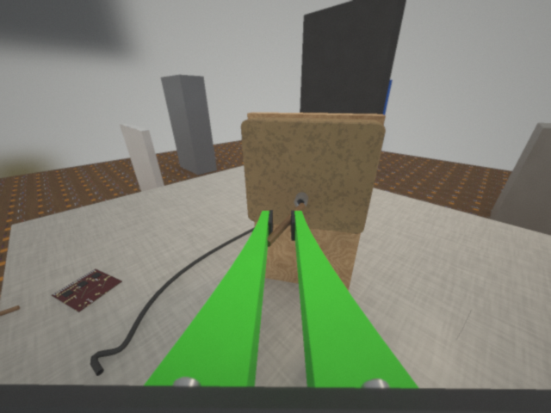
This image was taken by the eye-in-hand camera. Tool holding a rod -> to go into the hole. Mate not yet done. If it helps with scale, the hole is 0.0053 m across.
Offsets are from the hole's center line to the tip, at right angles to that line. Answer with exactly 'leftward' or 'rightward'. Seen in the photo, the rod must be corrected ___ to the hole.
leftward
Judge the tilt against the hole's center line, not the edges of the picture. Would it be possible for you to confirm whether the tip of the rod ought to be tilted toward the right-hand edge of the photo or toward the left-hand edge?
It ought to be tilted toward the left-hand edge.
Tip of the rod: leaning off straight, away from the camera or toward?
Toward
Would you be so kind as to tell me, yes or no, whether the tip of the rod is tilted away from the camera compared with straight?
No
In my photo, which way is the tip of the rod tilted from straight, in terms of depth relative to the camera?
Toward the camera
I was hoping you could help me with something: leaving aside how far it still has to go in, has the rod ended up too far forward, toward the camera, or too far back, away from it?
forward
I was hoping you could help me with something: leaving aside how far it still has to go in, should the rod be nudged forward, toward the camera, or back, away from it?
back
